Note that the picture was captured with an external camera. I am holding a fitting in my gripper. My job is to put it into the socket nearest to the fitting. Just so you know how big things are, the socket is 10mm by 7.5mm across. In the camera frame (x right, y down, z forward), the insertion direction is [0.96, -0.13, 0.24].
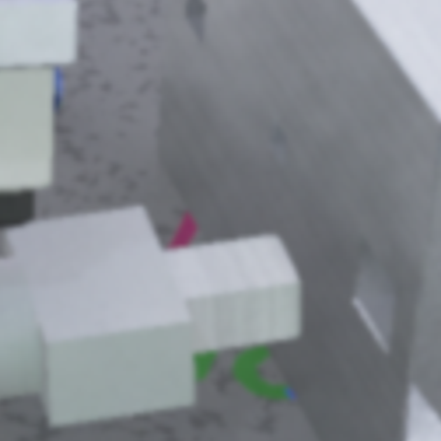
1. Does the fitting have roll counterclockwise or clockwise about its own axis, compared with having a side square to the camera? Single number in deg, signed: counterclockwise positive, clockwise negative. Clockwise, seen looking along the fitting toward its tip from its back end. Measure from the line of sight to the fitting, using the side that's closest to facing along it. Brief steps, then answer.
Across its tip, its midline runs from (288, 259) to (288, 311)
Square to the camera, that would run from (284, 254) to (292, 316)
So it's rolled about 34° clockwise
=> -34
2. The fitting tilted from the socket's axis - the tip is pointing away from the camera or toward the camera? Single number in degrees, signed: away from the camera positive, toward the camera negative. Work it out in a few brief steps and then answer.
Tip at (288, 285)
20 mm back along its center line: (96, 314)
If it were straight, that would be at (99, 307)
The difference has a component of 5.1 px away from the camera
At about 2.52 px/mm, that's 5.1 / 2.52 = 2.0 mm
Its back end leans asin(2.0 / 20) = 6° that way, so its tip points toward the camera
=> -6
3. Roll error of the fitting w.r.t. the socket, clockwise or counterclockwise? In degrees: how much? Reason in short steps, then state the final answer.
Across its tip, its midline runs from (288, 259) to (288, 311)
Matched to the socket, that would run from (288, 259) to (288, 310)
So it's rolled about 1° counterclockwise
=> counterclockwise, 1 deg
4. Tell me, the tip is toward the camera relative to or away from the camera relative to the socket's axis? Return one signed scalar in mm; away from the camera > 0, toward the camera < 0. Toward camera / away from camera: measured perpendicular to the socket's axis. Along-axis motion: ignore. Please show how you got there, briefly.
Tip at (288, 285), socket at (374, 294)
Gap along the axis ≈ 7.7 mm
Pushed straight in, it lands at (359, 277)
Its miss has a component of 12.4 px away from the camera
Scale that way ≈ 3.32 px/mm
Offset = 12.4 / 3.32 = 3.7 mm
=> 3.7
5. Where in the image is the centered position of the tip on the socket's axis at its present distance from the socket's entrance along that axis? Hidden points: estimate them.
(302, 302)
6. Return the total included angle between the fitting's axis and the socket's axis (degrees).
6 deg
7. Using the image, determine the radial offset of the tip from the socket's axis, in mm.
4.2 mm
